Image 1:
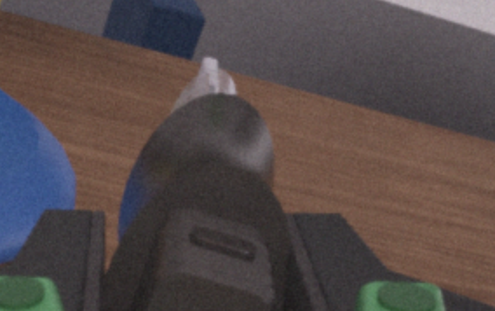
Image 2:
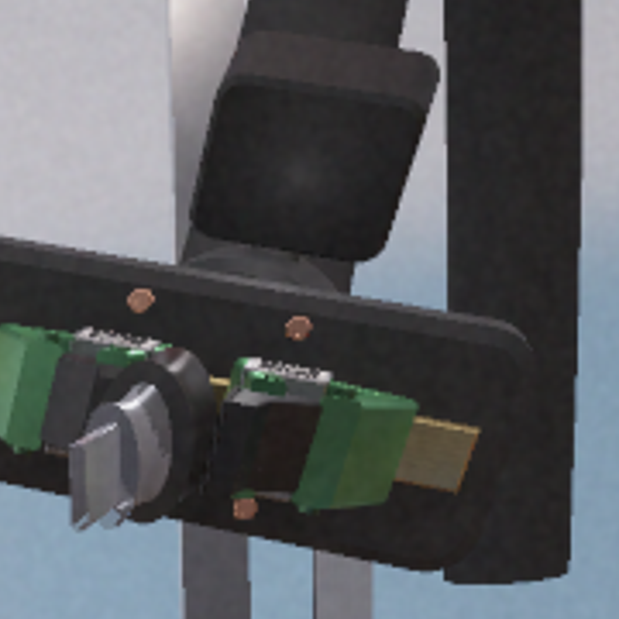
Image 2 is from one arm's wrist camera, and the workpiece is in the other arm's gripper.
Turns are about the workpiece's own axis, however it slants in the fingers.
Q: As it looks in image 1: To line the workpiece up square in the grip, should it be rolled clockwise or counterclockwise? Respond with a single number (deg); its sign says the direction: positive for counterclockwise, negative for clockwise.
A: +16
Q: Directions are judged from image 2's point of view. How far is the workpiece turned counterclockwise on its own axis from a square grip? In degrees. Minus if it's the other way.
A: +16
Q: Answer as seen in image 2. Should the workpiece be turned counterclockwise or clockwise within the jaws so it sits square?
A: clockwise
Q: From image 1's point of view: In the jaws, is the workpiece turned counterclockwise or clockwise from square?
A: clockwise
